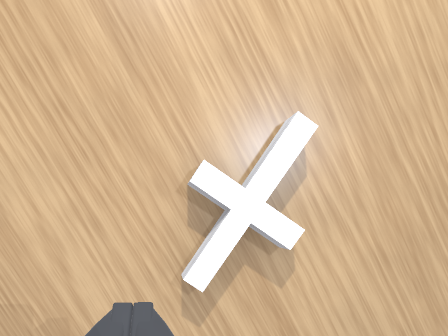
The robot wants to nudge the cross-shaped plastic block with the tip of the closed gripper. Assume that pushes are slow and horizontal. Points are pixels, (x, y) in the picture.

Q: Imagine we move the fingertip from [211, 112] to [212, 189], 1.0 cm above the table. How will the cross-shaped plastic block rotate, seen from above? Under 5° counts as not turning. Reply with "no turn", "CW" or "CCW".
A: CCW

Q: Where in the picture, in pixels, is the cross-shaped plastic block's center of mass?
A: [244, 206]

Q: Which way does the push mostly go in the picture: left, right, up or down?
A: down
